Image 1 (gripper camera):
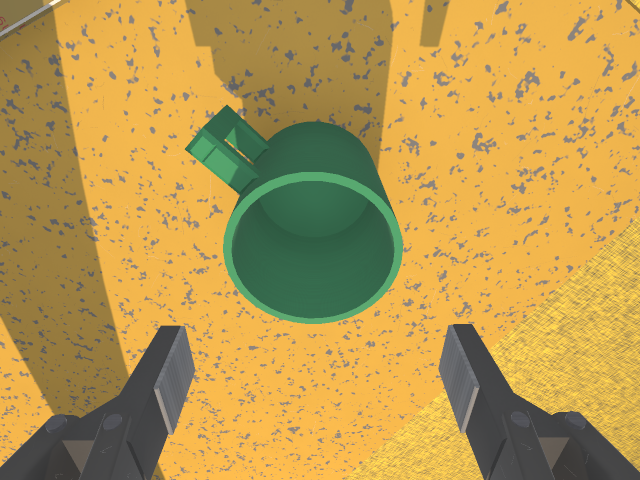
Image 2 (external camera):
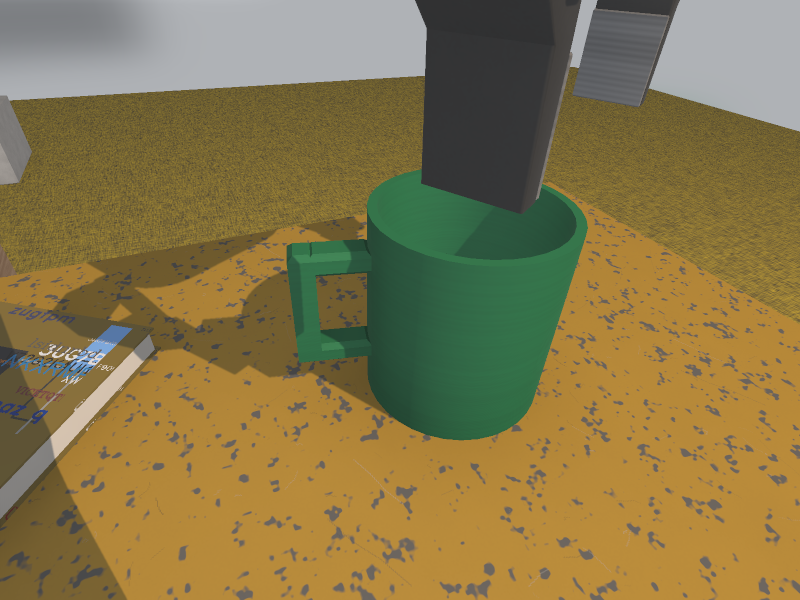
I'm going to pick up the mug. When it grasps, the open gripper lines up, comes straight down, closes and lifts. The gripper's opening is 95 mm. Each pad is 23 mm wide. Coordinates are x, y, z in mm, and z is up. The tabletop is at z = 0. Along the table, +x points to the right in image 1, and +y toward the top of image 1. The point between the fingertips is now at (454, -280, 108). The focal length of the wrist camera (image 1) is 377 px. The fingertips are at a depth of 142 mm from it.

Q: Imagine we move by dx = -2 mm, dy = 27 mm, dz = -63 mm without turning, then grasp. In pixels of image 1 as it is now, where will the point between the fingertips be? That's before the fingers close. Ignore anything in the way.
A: (312, 210)

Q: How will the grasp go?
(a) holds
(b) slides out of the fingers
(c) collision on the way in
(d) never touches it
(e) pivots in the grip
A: a
